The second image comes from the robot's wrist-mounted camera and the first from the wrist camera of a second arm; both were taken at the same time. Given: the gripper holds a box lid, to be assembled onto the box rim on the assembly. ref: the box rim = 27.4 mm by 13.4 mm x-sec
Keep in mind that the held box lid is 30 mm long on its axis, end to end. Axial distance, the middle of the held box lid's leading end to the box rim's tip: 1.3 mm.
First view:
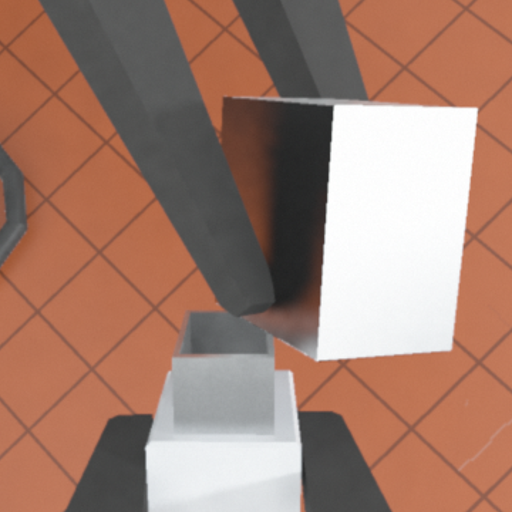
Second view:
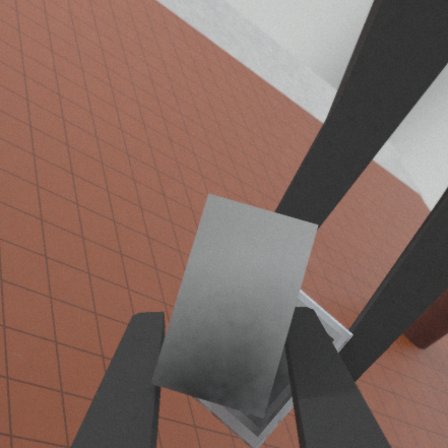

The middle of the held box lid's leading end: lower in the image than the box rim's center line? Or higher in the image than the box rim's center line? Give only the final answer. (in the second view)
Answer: higher
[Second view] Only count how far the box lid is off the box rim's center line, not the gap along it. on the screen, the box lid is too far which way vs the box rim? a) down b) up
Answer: b
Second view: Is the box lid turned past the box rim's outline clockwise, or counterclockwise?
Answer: counterclockwise
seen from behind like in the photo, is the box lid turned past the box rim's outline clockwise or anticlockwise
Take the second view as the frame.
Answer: anticlockwise
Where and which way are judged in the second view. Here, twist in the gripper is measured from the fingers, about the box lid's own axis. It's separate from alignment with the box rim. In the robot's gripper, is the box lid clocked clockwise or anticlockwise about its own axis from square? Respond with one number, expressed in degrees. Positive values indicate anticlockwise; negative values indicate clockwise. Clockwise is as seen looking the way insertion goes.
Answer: -18
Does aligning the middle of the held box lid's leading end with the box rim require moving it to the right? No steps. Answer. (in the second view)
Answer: yes
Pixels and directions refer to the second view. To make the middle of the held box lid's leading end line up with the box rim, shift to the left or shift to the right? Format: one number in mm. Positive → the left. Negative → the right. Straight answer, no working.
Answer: -8.9
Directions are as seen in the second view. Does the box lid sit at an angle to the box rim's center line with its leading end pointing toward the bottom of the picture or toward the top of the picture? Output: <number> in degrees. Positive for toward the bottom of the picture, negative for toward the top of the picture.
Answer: 2
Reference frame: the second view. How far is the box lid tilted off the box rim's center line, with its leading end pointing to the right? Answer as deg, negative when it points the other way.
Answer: 2
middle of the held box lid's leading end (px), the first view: (323, 326)
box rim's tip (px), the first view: (226, 331)
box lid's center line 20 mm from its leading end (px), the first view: (333, 181)
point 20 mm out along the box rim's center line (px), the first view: (225, 190)
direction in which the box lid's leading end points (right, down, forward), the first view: [-0.03, 0.96, 0.28]
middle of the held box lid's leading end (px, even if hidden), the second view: (233, 314)
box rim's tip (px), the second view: (276, 365)
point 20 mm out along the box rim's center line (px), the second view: (288, 369)
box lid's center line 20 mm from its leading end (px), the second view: (234, 307)
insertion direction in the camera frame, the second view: [-0.02, 0.10, 1.00]
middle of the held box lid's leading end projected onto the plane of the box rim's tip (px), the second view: (232, 314)
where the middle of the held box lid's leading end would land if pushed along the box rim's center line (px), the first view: (322, 335)
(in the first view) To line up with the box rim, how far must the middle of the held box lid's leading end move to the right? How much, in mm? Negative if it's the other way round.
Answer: -13.7
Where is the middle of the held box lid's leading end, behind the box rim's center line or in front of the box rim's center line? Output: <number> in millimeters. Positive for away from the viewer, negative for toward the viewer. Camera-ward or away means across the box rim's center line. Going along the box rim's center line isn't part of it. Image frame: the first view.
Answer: -1.8
